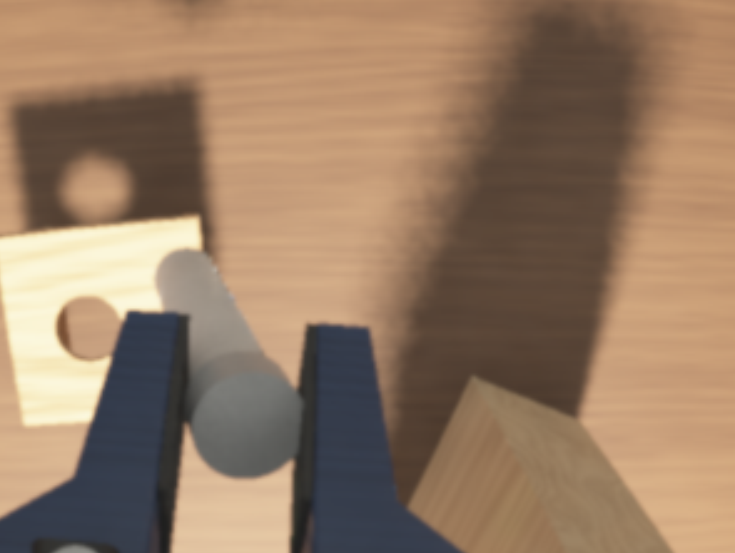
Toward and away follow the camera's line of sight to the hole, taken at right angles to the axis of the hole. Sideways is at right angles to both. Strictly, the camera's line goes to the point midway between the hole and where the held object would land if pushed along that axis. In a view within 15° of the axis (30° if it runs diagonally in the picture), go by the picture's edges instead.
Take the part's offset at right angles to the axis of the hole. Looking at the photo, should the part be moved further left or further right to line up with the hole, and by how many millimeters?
Further left, 9.5 mm

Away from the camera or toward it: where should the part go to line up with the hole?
Away from it

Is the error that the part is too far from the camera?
No

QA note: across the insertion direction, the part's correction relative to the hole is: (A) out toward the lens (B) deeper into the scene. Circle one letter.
B

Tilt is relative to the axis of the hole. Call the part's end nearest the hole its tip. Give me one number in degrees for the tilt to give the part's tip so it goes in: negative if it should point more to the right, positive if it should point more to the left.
-10°

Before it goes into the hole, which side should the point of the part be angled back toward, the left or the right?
It should be angled back toward the right.
